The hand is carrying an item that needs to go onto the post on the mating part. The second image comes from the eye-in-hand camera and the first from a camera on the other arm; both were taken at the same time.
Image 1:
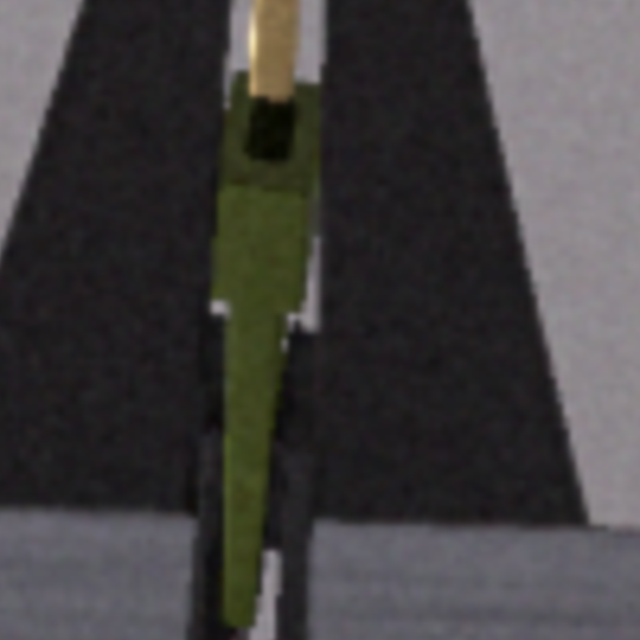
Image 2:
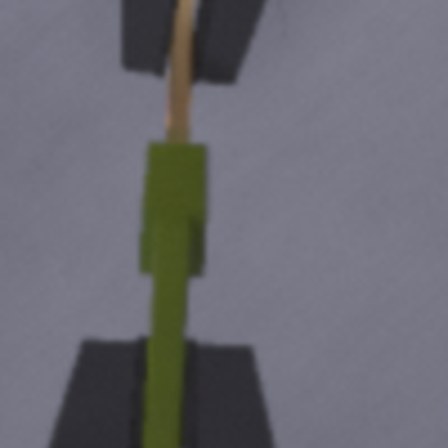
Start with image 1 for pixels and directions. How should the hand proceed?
It's lined up and straight, so guide it straight on.
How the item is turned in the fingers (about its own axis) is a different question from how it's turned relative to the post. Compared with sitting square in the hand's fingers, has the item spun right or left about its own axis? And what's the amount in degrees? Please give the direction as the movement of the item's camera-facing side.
0°
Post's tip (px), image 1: (274, 68)
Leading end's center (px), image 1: (271, 128)
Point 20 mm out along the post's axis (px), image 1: (266, 247)
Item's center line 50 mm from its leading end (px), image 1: (247, 535)
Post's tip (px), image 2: (177, 143)
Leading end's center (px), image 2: (176, 173)
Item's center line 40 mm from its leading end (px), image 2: (163, 421)
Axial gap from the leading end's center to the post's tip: 6.6 mm
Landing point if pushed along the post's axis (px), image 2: (177, 143)
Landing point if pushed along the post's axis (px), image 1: (274, 68)
